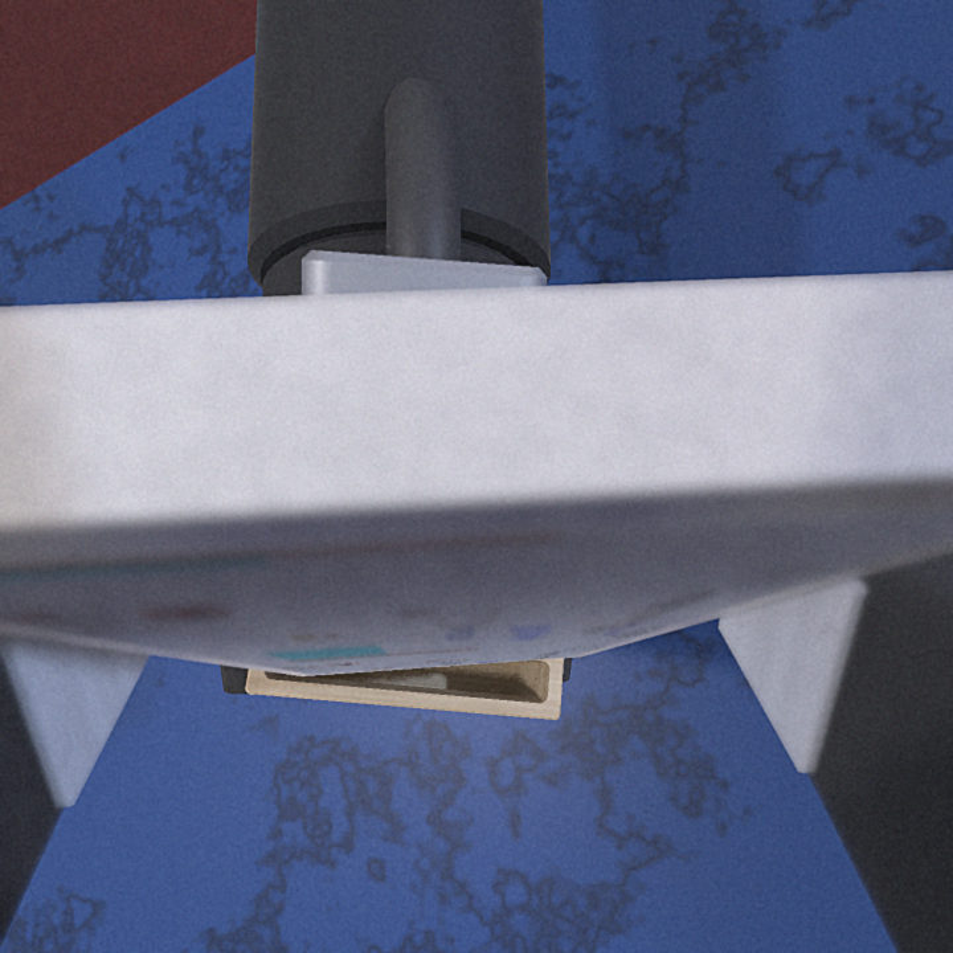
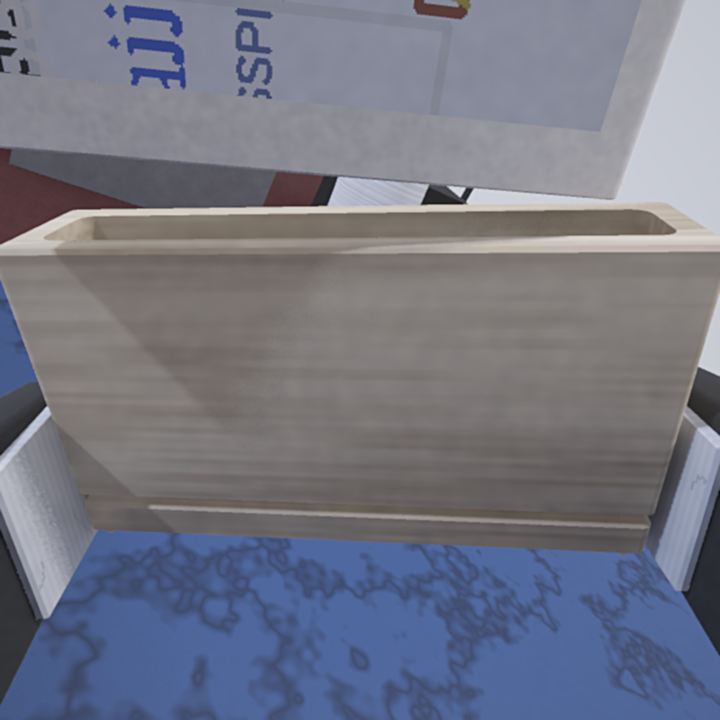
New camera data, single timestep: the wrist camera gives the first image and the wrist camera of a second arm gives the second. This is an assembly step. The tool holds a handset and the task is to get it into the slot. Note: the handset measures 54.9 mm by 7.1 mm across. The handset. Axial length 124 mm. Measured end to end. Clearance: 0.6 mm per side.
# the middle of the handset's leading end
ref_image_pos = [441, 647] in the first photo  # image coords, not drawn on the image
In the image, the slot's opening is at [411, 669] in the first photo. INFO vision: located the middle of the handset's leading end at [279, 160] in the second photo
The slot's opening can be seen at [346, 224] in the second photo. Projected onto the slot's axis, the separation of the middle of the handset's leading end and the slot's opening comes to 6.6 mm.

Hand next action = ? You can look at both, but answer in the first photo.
Swing the handset's tail end 8° right and 4° down in the image, pivoting on its tip. Turn it 9° clockwise, as seen from its tail end. Move the handset 5.1 mm left and 4.3 mm down in the image. Then push it straight in.
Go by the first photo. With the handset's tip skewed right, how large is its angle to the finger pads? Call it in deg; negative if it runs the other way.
0
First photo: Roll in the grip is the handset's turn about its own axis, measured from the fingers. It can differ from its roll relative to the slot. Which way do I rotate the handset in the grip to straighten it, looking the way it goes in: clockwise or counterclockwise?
clockwise
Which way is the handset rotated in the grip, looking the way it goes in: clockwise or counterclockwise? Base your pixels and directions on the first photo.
counterclockwise
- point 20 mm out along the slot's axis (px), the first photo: [422, 673]
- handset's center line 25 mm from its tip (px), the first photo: [441, 637]
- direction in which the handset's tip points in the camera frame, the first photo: [-0.04, 0.28, 0.96]
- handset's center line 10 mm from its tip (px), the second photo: [282, 14]
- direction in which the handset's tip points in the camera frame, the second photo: [-0.10, 0.84, 0.54]
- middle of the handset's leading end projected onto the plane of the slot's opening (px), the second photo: [287, 240]
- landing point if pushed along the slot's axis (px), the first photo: [437, 647]
